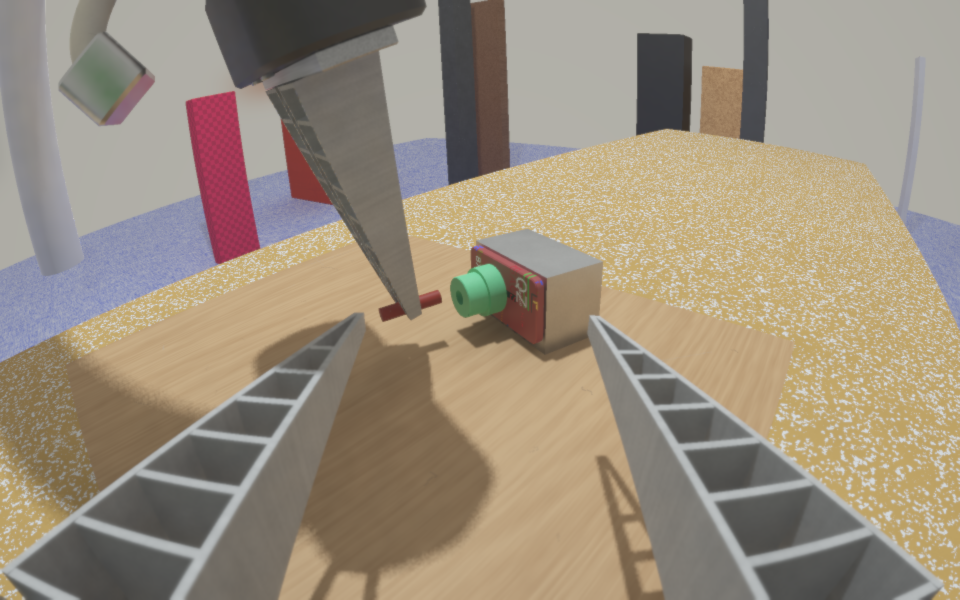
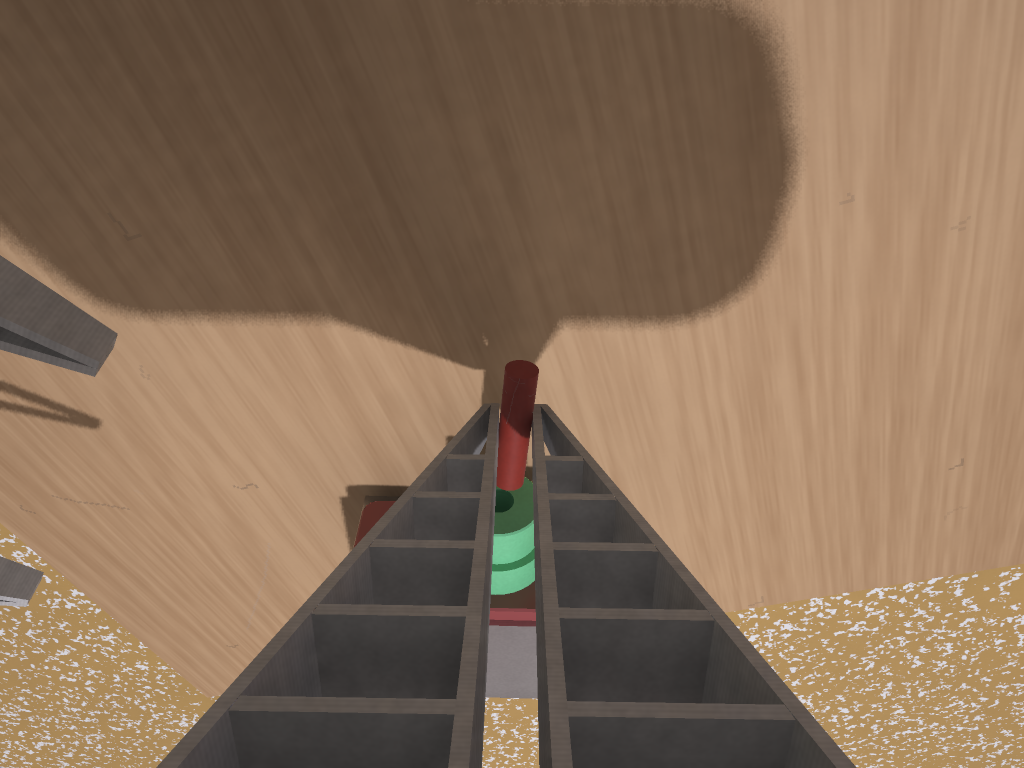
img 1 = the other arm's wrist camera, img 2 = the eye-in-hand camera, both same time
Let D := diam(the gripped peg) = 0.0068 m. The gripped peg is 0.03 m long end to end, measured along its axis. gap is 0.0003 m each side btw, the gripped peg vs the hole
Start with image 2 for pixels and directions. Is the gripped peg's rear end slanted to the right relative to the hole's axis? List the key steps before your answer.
Tip at (508, 480)
20 mm back along its center line: (517, 407)
If it were straight, that would be at (510, 411)
The difference has a component of 6.5 px to the right
At about 4.9 px/mm, that's 6.5 / 4.9 = 1.3 mm
Its rear end leans asin(1.3 / 20) = 4° that way, so its tip points to the left
Answer: Yes

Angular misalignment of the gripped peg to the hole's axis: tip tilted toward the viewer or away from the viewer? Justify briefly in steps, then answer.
If it were straight, the gripped peg would be seen about 43° from end-on
It's seen about 48° from end-on
Its rear end leans 48 - 43 = 5° away from the viewer, so its tip points toward the viewer
Answer: Toward

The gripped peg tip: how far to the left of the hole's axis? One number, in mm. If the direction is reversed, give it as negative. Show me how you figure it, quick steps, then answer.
Tip at (508, 480), hole at (498, 500)
Gap along the axis ≈ 9.6 mm
Pushed straight in, it lands at (507, 508)
Its miss has a component of 9.6 px to the right
Scale that way ≈ 4.32 px/mm
Offset = 9.6 / 4.32 = 2.2 mm
Answer: -2.2

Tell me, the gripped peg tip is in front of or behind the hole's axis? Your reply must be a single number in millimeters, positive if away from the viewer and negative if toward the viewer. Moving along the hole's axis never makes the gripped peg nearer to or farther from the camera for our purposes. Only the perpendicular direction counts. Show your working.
Image 2: tip at (508, 480), hole at (498, 500)
Image 1: tip at (439, 296), hole at (459, 297)
Let g be the gap along the axis, d the offset away from image 2's camera, and s the offset to the right in image 2
s ≈ 2.2 mm
In image 2 it looks 4.5 mm out along the axis: 0.67 g + 0.75 d - 0.01 s = 4.5
In image 1 it looks -3.2 mm across the axis (down is positive): 0.88 d - 0.47 s = -3.2
Solving: g = 9.5 mm, d = -2.5 mm
Answer: -2.5

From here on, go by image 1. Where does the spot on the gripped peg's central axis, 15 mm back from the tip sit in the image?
(410, 305)

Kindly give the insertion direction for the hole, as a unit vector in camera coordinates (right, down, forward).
[0.86, -0.26, 0.43]

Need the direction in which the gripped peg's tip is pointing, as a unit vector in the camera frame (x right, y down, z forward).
[0.89, -0.29, 0.35]

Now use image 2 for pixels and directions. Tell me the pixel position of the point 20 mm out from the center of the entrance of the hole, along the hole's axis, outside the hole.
(499, 437)

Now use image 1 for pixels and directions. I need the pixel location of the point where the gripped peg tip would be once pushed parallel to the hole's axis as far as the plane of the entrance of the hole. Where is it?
(457, 291)

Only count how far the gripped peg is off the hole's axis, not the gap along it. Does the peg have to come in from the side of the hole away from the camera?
Yes

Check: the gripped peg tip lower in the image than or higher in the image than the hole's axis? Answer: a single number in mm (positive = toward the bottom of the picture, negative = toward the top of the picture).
-3.2

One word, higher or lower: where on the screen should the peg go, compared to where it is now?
lower

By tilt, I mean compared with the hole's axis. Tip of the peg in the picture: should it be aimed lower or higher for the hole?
lower

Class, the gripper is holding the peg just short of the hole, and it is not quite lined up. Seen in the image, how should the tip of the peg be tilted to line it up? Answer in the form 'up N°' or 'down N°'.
down 2°

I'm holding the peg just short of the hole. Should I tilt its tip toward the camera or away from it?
Away from the camera.
